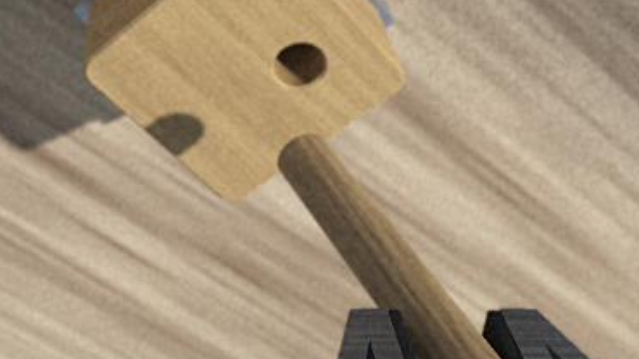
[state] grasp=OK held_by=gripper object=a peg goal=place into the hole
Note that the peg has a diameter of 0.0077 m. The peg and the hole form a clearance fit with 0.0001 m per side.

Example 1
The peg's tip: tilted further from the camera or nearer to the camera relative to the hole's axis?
Nearer
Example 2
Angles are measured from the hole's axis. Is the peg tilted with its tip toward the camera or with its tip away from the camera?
It's tilted 8° with its tip toward the camera.
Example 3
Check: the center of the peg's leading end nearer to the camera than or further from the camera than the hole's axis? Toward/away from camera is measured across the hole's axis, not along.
Further
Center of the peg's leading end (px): (298, 151)
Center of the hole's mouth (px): (299, 66)
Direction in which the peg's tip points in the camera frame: [-0.33, -0.57, 0.76]
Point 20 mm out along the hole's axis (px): (318, 139)
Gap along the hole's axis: 18 mm
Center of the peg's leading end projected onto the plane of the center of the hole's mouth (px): (283, 85)
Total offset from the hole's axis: 4 mm
